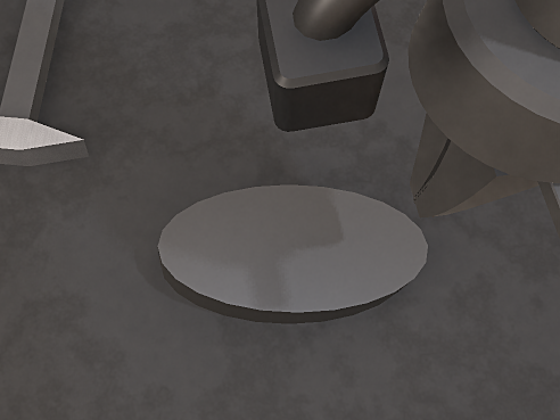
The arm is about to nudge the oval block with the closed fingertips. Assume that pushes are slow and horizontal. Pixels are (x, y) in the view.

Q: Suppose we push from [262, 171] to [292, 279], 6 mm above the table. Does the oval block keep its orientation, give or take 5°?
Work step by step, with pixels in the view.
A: In the view, it goes mostly down.
The center of mass is at [289, 254]. Projected to the push's height, it's at [287, 259].
The push's line passes through the center of mass.
Pushing down, through the center of mass, slides it with almost no turn.
Answer: Yes
